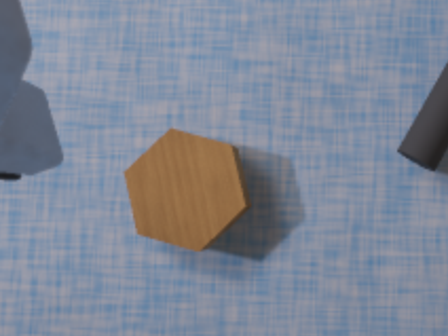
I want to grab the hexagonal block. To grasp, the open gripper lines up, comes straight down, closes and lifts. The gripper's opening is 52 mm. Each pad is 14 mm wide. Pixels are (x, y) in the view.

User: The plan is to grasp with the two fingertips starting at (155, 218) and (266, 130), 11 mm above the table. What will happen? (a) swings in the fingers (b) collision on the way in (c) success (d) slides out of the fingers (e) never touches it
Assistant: b
